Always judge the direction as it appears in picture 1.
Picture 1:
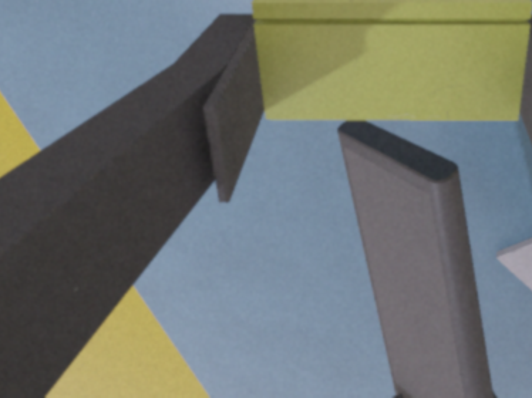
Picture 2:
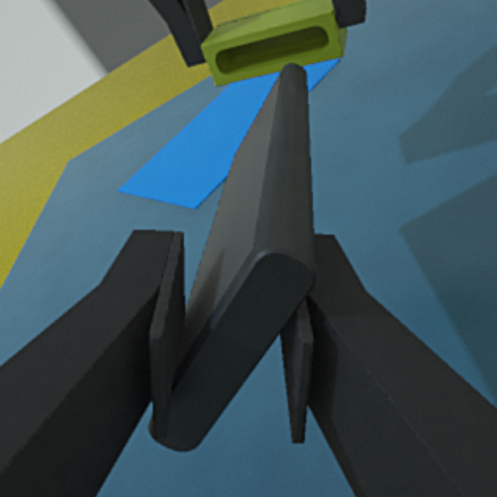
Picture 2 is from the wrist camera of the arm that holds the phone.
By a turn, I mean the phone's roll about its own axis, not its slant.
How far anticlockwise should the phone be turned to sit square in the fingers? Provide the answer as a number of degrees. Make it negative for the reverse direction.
-26
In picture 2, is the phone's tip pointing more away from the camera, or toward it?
away
